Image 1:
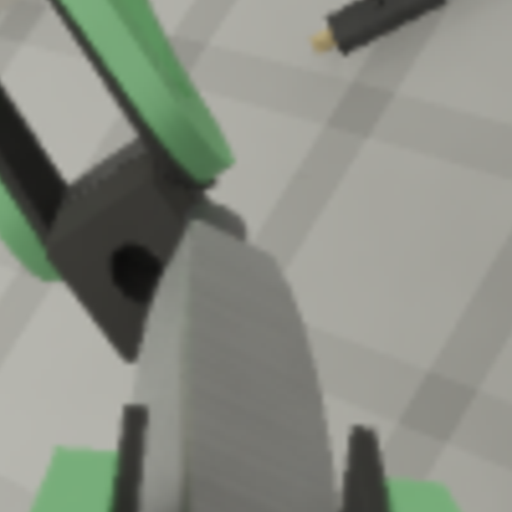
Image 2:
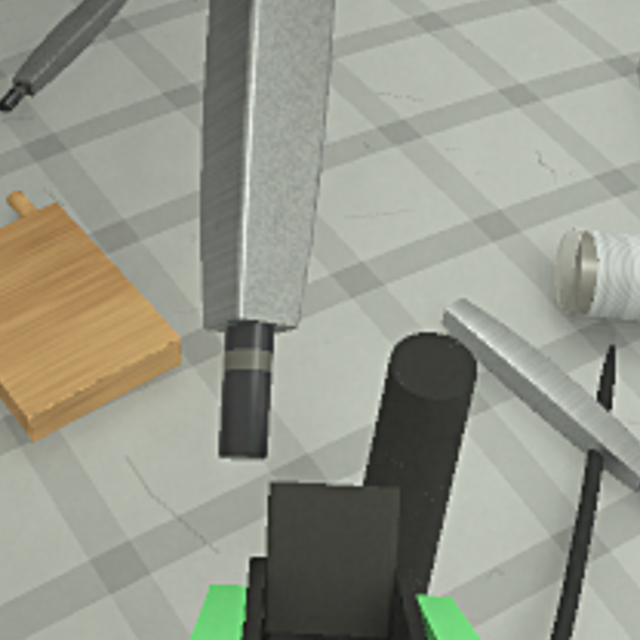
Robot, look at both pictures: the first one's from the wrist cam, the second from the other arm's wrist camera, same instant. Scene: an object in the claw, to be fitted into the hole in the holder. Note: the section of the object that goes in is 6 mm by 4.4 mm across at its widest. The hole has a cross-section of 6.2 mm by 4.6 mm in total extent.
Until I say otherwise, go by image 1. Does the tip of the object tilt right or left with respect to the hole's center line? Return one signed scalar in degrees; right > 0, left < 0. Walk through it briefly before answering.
Tip at (216, 226)
50 mm back along its center line: (226, 456)
If it were straight, that would be at (215, 430)
The difference has a component of 12.3 px right
At about 15.42 px/mm, that's 12.3 / 15.42 = 0.8 mm
Its rear end leans asin(0.8 / 50) = 1° that way, so its tip points left
Final answer: -1
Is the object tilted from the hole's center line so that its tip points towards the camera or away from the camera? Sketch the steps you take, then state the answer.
If it were straight, the object would be seen about 15° from end-on
It's seen about 17° from end-on
Its rear end leans 17 - 15 = 2° away from the camera, so its tip points towards the camera
Final answer: Towards
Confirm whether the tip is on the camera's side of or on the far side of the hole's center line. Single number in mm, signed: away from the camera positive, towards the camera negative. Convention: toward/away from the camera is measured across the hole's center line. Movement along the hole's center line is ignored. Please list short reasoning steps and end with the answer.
Image 1: tip at (216, 226), hole at (138, 274)
Image 2: tip at (242, 457), hole at (331, 485)
Let g be the gap along the axis, d the offset away from image 1's camera, and s the offset to the right in image 1
s ≈ 6.7 mm
In image 1 it looks -5.1 mm out along the axis: 0.29 g + 0.96 d - 0.06 s = -5.1
In image 2 it looks 2.2 mm out along the axis: 1.0 g - 0.01 d - 0.01 s = 2.2
Solving: g = 2.2 mm, d = -5.6 mm
Final answer: -5.6
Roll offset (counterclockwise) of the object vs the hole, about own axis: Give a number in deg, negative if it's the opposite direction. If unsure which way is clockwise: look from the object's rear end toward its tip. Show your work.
Across its tip, its midline runs from (186, 212) to (245, 241)
Matched to the hole, that would run from (197, 200) to (234, 252)
So it's rolled about 29° counterclockwise
Final answer: 29
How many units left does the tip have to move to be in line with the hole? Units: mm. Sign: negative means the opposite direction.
6.7
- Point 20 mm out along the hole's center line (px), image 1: (129, 345)
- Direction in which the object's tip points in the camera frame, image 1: [0.04, -0.48, 0.88]
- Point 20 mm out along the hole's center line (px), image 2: (341, 280)
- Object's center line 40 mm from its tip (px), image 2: (266, 69)
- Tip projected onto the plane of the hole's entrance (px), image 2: (241, 480)
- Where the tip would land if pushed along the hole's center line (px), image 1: (216, 220)
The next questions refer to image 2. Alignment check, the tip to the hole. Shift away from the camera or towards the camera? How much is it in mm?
Away, 0.3 mm
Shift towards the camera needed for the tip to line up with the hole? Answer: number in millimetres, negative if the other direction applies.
-0.3
